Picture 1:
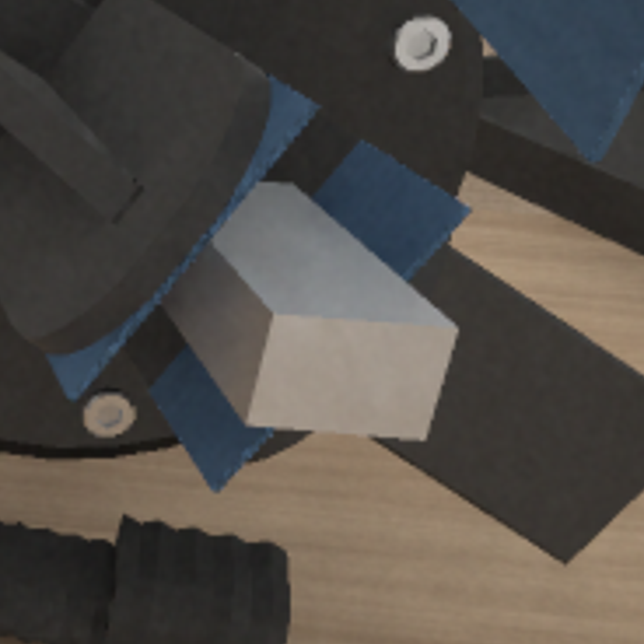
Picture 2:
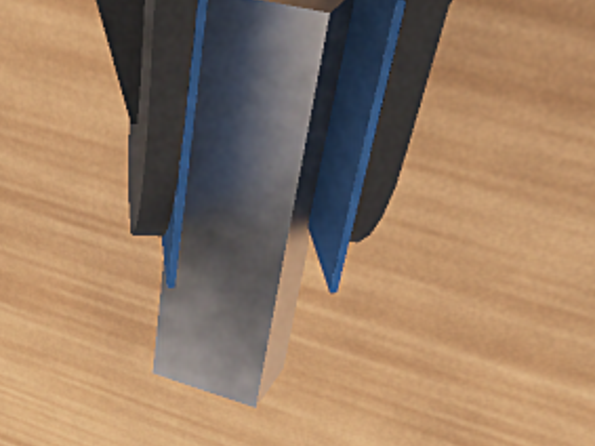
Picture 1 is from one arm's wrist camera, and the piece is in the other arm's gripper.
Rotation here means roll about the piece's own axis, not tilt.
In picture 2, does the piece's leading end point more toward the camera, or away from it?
away
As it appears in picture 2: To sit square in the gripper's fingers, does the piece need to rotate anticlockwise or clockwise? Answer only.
anticlockwise
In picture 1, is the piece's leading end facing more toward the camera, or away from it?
toward
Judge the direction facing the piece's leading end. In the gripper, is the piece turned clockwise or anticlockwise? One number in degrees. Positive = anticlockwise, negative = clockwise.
28
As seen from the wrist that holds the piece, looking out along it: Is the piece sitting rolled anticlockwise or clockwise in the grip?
clockwise
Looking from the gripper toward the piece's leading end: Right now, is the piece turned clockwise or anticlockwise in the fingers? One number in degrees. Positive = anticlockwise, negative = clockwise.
-28
